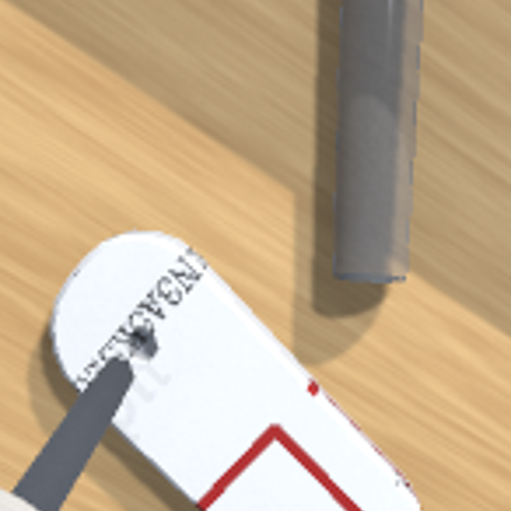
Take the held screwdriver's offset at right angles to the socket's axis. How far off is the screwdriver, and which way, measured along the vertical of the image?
1.5 mm toward the top

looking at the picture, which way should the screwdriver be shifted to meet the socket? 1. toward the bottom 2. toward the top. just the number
1

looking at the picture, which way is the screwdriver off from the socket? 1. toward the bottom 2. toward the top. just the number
2

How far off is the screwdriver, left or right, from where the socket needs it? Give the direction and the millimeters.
1.6 mm right

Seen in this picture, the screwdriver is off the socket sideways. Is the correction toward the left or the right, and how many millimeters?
Toward the left, 1.6 mm

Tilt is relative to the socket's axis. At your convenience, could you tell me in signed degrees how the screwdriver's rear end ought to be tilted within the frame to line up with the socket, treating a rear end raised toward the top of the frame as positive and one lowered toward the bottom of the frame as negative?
+3°

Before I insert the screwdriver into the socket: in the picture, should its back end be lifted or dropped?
Lifted

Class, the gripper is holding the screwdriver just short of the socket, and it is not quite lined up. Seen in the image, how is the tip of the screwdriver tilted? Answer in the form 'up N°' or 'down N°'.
up 3°
